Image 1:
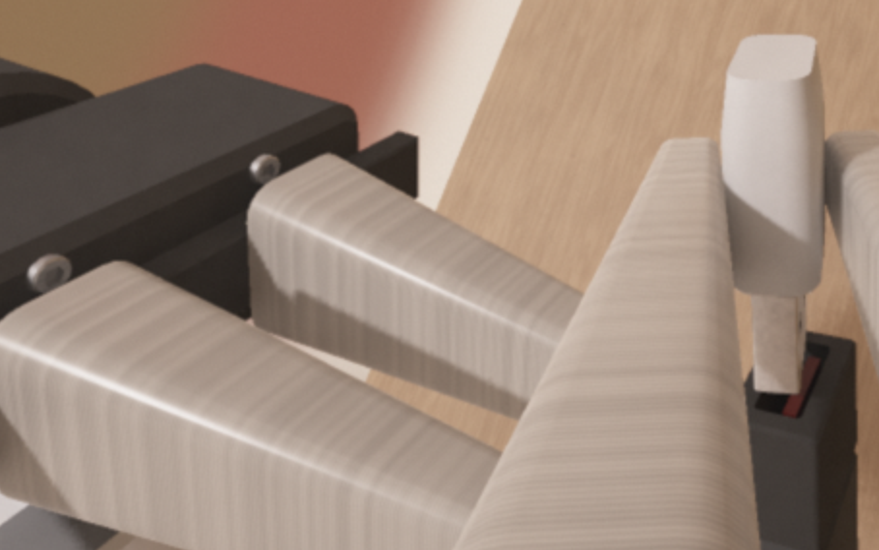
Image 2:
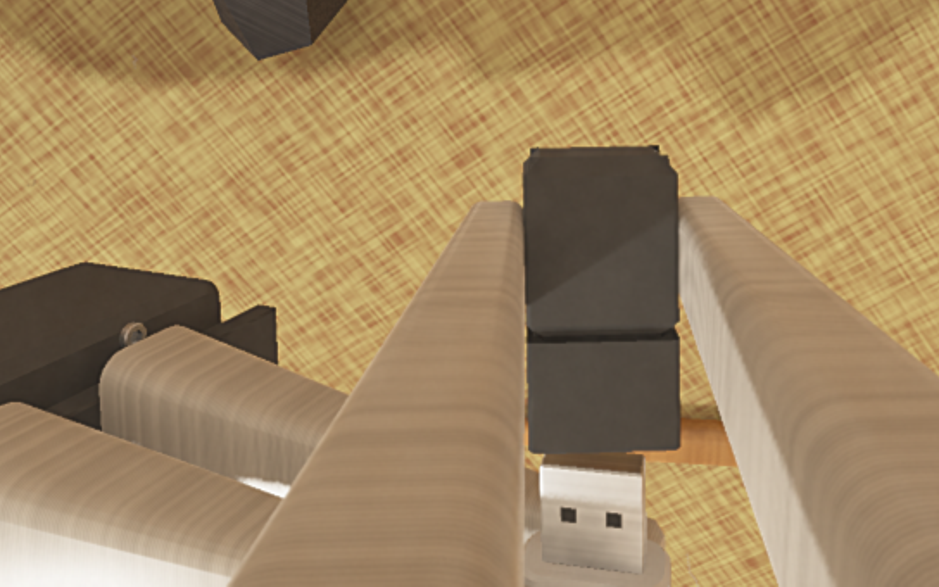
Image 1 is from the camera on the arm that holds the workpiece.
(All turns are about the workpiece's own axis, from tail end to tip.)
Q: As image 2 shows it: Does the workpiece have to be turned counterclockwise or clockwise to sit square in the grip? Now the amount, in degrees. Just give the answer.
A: 11.0° clockwise
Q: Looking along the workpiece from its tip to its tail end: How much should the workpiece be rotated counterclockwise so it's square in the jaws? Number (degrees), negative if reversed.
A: -11.0
